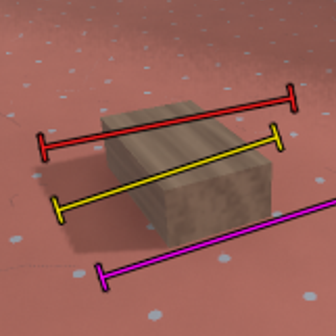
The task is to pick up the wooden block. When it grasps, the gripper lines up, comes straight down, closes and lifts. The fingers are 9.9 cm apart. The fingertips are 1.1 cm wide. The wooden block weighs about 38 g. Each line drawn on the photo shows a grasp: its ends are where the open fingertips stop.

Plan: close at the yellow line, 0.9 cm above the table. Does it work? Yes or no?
Yes
